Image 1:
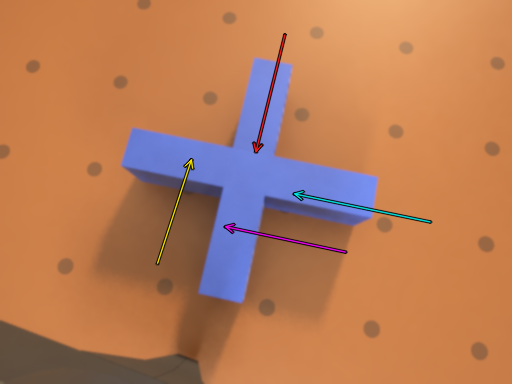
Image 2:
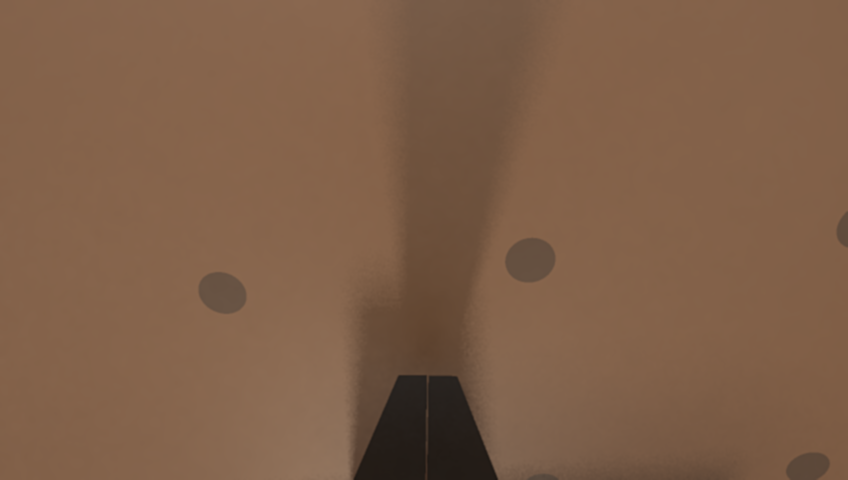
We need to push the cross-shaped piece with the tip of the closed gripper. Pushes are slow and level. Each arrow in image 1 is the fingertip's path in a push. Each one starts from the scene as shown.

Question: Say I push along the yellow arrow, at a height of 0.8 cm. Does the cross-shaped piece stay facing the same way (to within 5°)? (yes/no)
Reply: no

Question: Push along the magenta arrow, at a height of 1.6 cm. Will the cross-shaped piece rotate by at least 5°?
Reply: Yes.
